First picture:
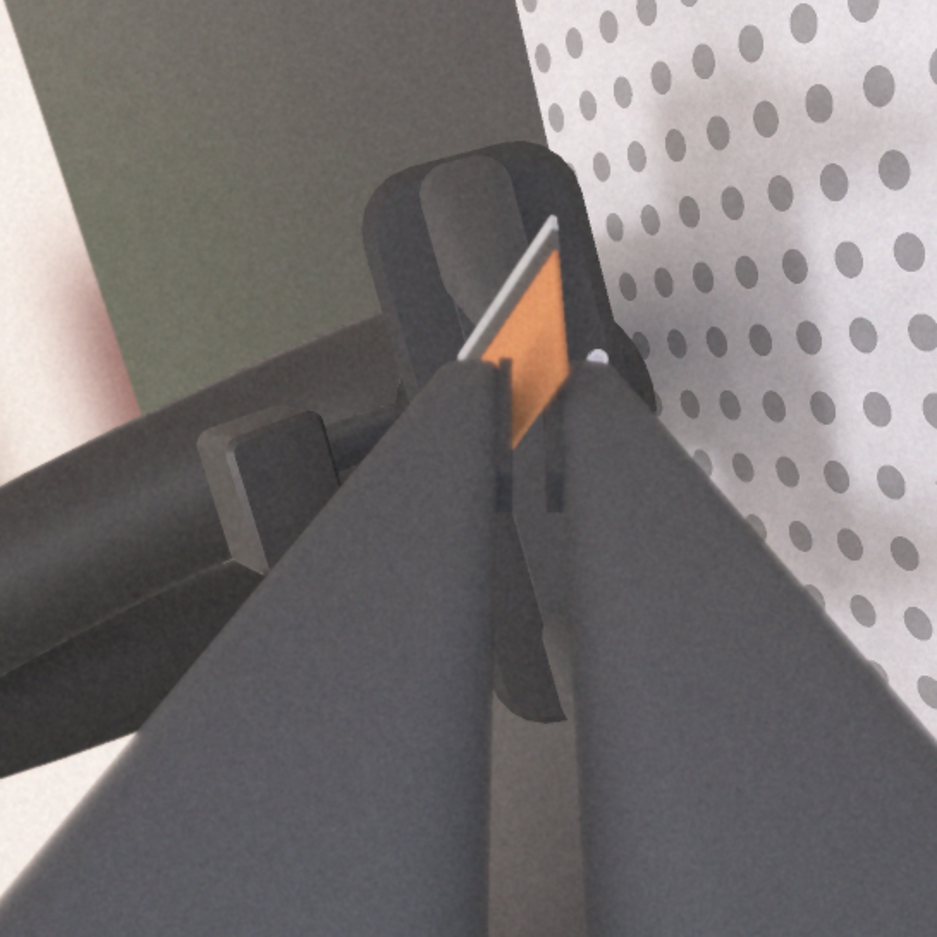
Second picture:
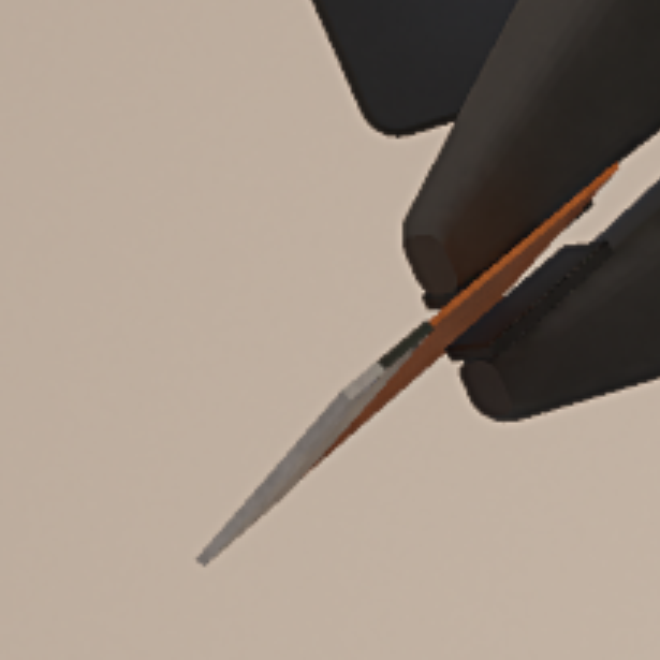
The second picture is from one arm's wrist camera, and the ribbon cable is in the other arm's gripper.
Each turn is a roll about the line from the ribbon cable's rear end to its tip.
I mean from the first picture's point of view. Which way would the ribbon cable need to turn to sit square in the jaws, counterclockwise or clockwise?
counterclockwise

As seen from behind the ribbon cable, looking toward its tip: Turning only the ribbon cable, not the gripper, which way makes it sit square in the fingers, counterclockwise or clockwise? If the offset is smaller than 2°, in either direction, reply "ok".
counterclockwise

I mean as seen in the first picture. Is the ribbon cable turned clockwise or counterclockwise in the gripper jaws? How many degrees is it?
clockwise, 30.8°
